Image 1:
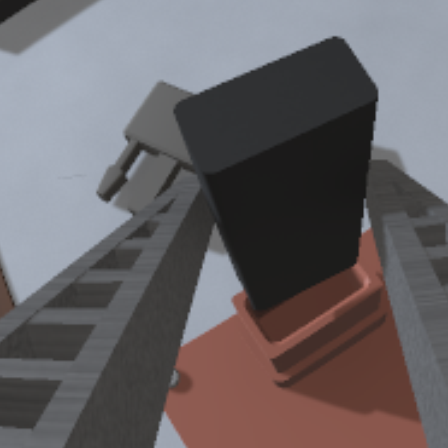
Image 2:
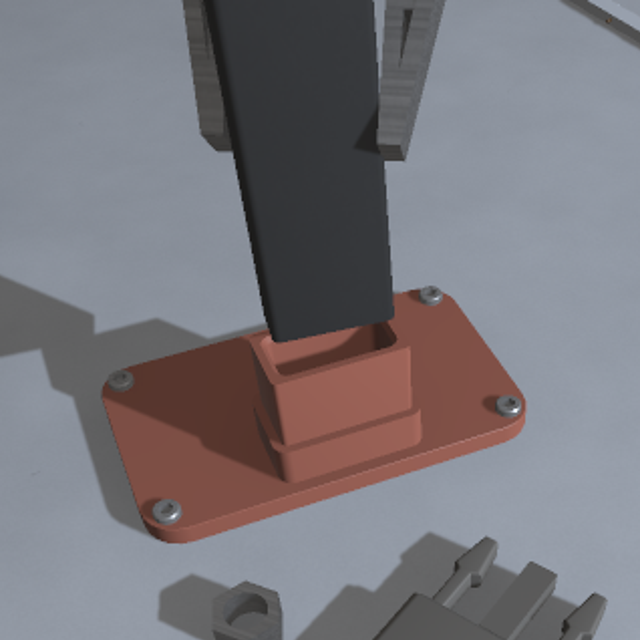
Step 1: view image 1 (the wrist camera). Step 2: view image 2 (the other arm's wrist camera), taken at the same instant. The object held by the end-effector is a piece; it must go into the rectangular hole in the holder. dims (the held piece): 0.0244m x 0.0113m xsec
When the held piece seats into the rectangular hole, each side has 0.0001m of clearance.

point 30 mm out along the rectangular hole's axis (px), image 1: [297, 241]
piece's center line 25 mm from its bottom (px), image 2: [313, 193]
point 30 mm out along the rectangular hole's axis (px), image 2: [313, 207]
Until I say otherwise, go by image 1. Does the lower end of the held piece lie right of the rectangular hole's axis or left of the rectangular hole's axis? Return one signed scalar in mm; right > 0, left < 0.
-1.0
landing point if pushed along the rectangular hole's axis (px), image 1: [299, 279]
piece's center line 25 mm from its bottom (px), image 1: [290, 221]
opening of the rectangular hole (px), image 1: [307, 292]
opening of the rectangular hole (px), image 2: [329, 341]
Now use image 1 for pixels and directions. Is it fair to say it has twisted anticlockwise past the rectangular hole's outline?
No
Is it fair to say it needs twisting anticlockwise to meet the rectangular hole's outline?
Yes
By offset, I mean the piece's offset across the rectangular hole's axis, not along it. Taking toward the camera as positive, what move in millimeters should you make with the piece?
3.4 mm
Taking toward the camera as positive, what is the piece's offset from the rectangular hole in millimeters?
-3.4 mm
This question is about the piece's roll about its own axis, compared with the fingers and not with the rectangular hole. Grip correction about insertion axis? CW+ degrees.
+23°
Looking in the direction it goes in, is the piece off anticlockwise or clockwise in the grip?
anticlockwise
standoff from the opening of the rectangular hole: 9.0 mm
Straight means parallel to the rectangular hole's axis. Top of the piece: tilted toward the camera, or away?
Toward
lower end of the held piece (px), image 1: [296, 265]
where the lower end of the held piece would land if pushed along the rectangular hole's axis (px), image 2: [333, 351]
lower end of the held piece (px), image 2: [329, 315]
